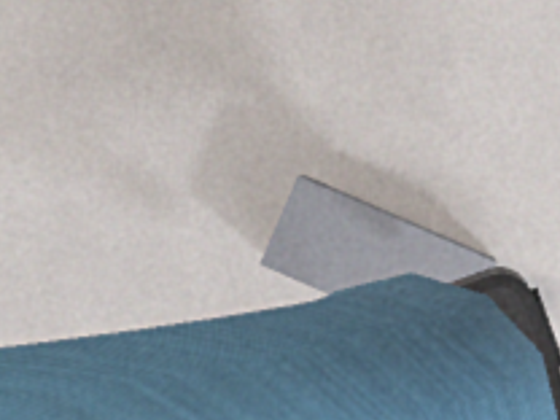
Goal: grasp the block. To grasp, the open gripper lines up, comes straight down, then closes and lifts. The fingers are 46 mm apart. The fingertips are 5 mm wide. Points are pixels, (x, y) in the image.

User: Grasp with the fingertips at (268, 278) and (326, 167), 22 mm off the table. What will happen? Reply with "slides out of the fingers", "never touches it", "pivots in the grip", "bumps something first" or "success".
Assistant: success
